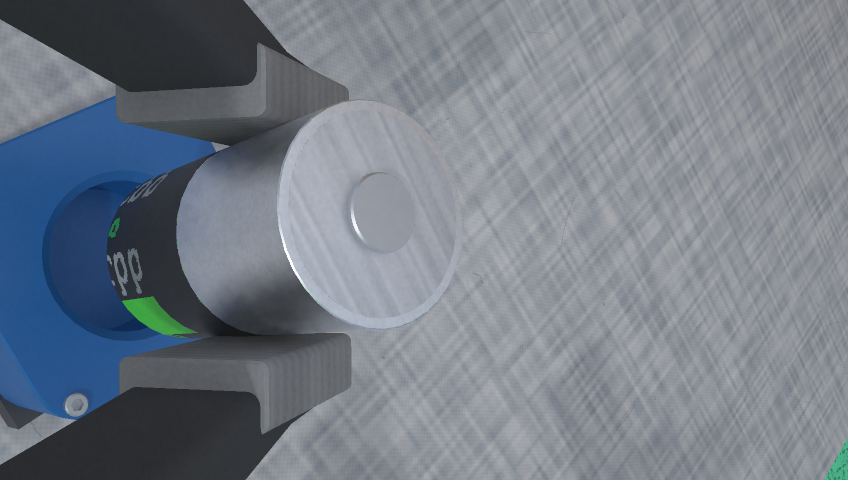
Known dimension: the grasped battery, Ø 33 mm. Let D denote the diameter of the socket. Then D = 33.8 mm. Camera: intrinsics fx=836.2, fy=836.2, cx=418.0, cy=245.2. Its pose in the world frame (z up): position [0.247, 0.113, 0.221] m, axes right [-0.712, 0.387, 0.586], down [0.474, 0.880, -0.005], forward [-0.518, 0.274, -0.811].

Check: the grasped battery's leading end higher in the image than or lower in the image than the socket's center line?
Lower
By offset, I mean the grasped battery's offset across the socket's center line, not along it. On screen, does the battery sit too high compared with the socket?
No
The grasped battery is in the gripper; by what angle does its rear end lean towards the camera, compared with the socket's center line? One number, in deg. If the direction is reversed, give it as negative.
1
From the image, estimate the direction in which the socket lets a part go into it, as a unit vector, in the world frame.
[0.12, 0.00, -0.99]
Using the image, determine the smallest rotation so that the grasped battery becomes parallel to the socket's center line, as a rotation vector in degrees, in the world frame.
[-3, 0, 0]
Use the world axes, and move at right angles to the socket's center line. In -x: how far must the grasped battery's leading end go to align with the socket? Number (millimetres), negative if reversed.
0
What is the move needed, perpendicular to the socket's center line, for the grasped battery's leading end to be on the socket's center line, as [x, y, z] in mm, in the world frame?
[-0.4, -1.3, 0.0]
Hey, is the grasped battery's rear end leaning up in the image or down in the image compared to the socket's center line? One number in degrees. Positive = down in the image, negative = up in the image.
-3
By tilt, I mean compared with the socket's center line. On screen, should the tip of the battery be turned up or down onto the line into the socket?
up
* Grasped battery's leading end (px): (189, 254)
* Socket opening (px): (131, 255)
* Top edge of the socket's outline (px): (121, 179)
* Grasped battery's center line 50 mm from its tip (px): (335, 222)
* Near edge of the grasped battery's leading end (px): (106, 264)
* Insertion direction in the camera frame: [-0.66, 0.06, 0.75]
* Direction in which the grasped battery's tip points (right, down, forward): [-0.65, 0.10, 0.76]
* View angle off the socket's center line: 23 deg
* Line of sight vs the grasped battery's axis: 26 deg
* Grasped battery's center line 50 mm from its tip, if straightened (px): (341, 237)
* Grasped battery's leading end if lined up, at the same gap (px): (188, 248)
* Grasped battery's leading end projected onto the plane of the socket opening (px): (132, 261)
